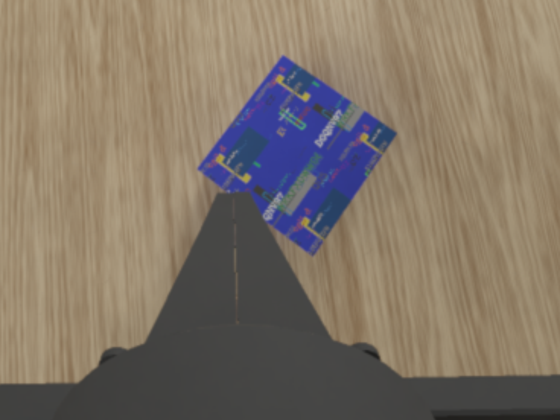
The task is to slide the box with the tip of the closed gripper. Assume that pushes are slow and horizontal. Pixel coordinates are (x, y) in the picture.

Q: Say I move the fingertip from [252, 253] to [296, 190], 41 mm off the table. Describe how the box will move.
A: It slides, and turns counterclockwise by about 15° (seen from above).
